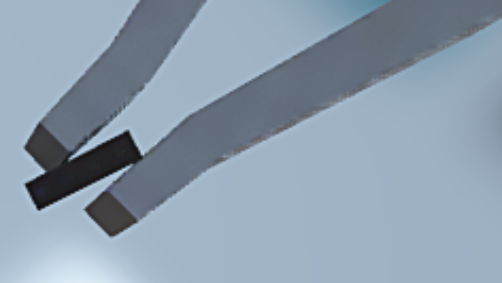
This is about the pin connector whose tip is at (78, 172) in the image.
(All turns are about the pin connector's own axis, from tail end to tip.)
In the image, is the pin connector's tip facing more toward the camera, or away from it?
toward
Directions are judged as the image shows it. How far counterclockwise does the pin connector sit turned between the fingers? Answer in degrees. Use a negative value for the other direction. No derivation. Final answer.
-16
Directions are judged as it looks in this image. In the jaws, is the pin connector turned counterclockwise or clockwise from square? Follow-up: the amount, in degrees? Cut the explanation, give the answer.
16° clockwise
